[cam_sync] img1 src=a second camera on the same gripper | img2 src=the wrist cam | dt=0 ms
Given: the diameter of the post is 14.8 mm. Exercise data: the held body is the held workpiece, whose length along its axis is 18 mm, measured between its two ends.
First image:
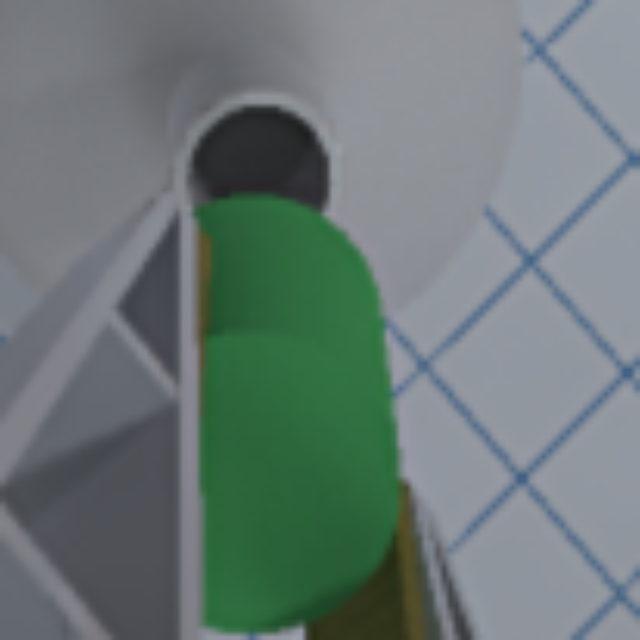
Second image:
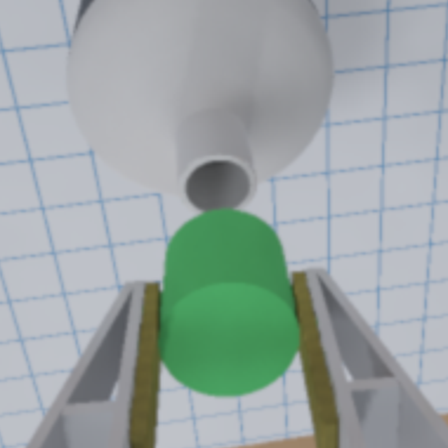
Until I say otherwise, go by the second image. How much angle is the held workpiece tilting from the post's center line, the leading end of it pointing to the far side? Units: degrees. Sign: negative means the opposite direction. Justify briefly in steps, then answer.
If it were straight, the held workpiece would be seen about 42° from end-on
It's seen about 34° from end-on
Its back end leans 42 - 34 = 8° to the near side, so its leading end points to the far side
=> 8
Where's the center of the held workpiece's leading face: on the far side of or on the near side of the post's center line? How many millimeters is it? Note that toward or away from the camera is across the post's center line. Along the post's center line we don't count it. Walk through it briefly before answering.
The second image: leading end at (224, 260), post at (218, 187)
The first image: leading end at (253, 322), post at (259, 179)
Let g be the gap along the axis, d the offset away from the second image's camera, and s the offset to the right in the second image
s ≈ -0.6 mm
In the second image it looks 11.2 mm out along the axis: 0.59 g + 0.81 d = 11.2
In the first image it looks 9.0 mm out along the axis: 0.3 g - 0.49 d - 0.82 s = 9.0
Solving: g = 23.3 mm, d = -3.1 mm
=> 3.1 mm to the near side
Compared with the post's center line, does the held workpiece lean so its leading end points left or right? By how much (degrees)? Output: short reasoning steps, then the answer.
Leading end at (224, 260)
10 mm back along its center line: (227, 301)
If it were straight, that would be at (231, 308)
The difference has a component of 3.0 px left
At about 7.09 px/mm, that's 3.0 / 7.09 = 0.4 mm
Its back end leans asin(0.4 / 10) = 2° that way, so its leading end points right
=> 2 deg right
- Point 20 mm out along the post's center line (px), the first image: (277, 266)
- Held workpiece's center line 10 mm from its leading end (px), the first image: (251, 403)
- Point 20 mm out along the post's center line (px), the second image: (228, 260)
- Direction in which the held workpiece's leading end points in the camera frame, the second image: [-0.08, -0.36, 0.93]
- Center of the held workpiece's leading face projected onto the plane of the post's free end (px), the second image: (213, 173)
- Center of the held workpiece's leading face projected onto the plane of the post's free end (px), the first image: (236, 212)
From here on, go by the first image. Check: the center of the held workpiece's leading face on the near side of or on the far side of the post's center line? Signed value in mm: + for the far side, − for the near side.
2.2
